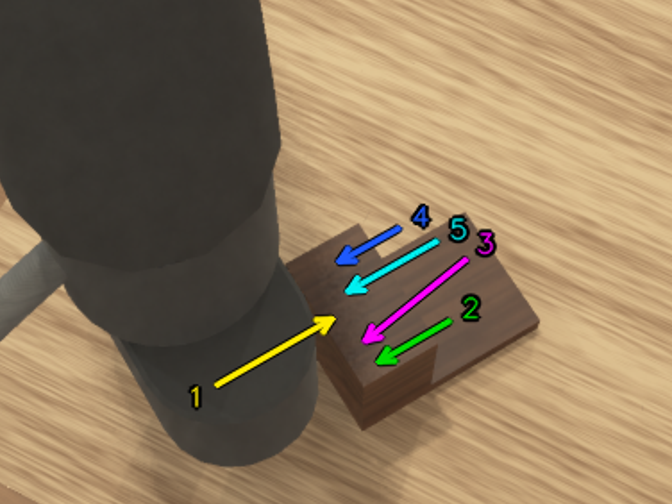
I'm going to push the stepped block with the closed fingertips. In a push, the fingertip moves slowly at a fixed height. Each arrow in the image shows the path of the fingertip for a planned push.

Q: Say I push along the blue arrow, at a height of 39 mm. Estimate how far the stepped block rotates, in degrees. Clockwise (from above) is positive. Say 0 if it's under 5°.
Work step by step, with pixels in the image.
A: The push goes from (398, 228) to (339, 261).
In the image, it goes mostly left.
The center of mass is at (379, 323). Projected to the push's height, it's at (379, 311).
The push's line passes above the center of mass.
Pushing left, above the center of mass, turns it counterclockwise.
Answer: -18
